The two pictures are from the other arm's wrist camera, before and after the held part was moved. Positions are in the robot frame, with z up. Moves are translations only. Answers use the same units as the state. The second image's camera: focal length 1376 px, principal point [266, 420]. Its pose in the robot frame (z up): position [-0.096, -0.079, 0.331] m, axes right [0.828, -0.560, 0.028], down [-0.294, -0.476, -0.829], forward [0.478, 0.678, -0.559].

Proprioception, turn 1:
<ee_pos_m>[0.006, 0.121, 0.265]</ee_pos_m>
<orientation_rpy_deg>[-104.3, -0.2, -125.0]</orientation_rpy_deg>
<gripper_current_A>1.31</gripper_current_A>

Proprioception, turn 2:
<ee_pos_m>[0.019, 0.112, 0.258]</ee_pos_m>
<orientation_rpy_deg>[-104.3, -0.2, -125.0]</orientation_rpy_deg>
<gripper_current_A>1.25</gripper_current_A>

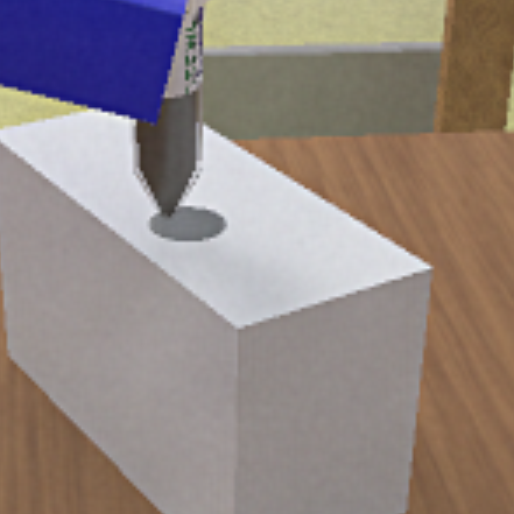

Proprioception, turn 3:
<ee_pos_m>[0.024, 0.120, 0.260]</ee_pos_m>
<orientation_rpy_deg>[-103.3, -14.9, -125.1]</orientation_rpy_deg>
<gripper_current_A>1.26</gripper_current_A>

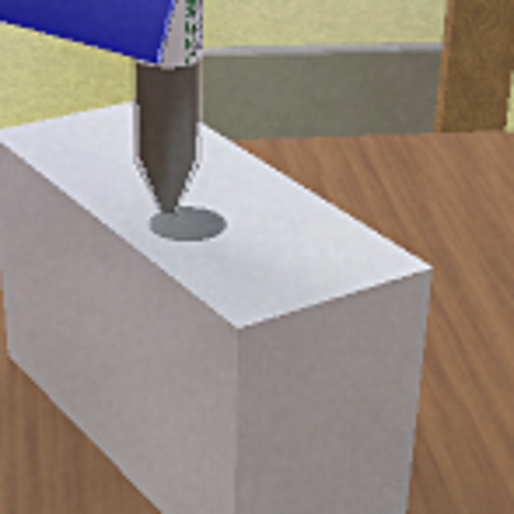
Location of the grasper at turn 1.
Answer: [0.006, 0.121, 0.265]
